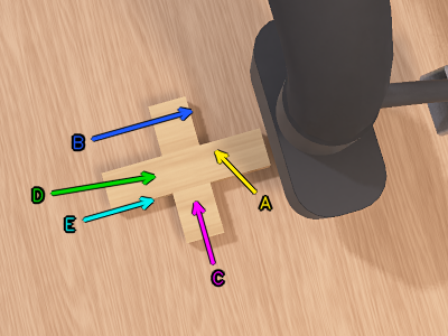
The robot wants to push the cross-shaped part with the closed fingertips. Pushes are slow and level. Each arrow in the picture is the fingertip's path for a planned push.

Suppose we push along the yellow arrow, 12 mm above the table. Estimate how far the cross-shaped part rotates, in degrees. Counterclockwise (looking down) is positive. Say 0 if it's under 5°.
22
